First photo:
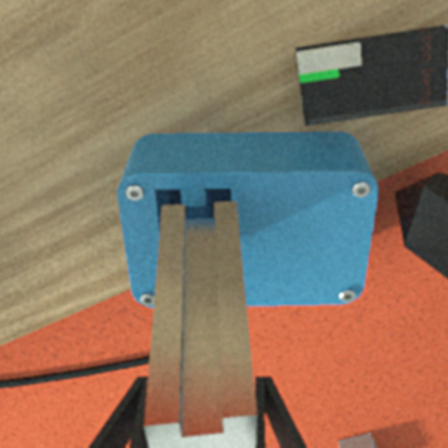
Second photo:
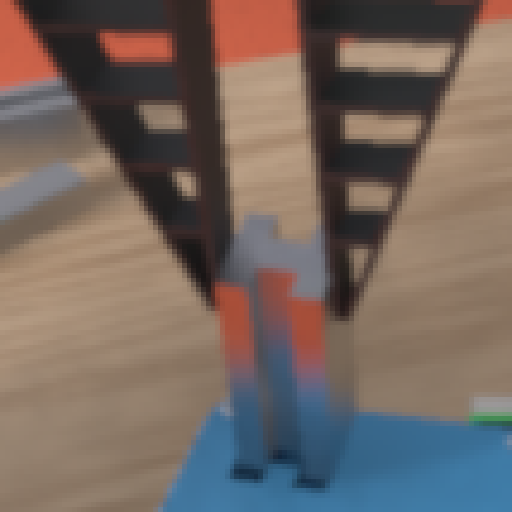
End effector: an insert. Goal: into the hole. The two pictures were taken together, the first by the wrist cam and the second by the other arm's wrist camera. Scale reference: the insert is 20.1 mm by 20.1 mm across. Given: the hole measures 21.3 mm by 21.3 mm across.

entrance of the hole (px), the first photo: (194, 218)
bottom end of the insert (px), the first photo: (201, 228)
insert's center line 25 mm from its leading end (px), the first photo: (202, 312)
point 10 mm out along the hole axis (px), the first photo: (191, 243)
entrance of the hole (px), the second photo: (290, 451)
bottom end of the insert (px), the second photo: (298, 436)
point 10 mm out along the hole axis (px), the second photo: (286, 415)
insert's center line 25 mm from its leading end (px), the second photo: (291, 354)
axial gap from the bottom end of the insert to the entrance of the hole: 4.3 mm
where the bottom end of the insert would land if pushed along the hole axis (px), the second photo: (300, 452)
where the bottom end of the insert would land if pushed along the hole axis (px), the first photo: (202, 218)

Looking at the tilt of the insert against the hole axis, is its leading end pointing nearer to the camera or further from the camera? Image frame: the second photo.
further

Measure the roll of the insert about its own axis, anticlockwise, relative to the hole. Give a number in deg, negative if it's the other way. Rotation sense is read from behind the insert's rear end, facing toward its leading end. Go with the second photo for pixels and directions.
0

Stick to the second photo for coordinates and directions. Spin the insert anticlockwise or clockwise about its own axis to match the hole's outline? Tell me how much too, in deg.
0°

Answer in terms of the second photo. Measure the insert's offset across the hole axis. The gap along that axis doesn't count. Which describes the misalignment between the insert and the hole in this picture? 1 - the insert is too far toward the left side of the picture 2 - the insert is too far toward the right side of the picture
2

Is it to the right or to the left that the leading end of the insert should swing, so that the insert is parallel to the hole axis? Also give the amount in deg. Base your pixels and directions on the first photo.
right, 5°

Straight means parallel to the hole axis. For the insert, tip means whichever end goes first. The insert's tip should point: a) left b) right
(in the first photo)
b
